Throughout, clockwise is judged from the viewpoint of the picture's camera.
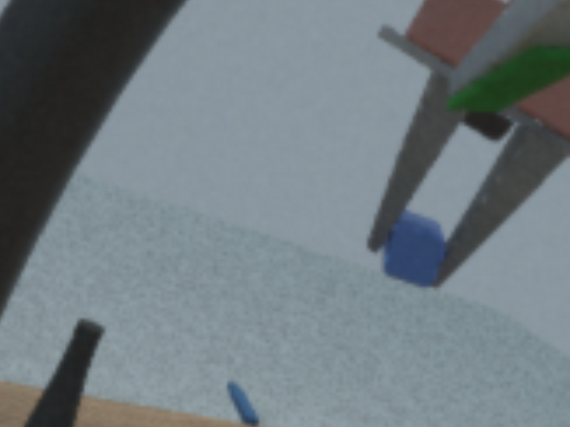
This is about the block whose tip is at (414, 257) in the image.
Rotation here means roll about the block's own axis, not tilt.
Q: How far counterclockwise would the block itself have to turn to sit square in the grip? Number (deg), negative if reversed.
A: -12
